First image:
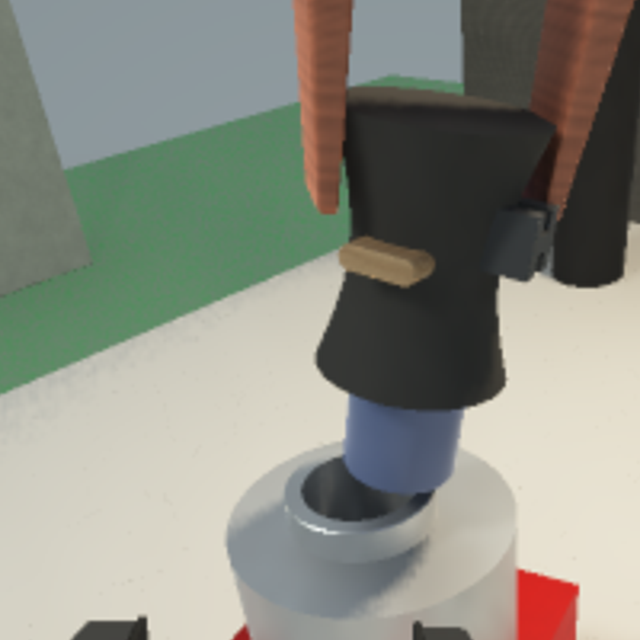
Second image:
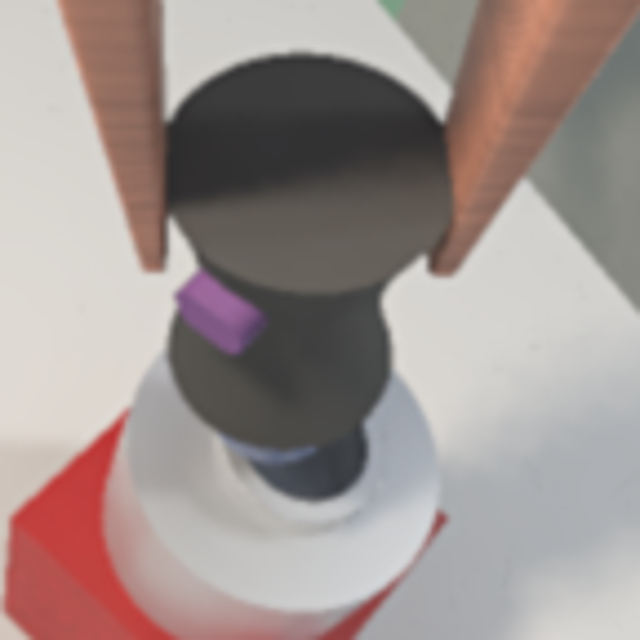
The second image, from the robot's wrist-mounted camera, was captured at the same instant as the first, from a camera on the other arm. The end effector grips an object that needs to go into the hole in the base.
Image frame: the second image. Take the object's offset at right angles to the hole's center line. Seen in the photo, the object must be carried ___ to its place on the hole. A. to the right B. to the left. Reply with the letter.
A
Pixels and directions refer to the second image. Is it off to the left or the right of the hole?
left
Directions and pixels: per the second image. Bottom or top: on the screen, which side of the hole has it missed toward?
top
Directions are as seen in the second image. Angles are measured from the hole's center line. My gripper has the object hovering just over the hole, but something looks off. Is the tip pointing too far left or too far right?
Too far right.
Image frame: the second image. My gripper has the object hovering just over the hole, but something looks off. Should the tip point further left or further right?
Further left.
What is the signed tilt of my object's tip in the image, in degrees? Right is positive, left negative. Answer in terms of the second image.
11.2°
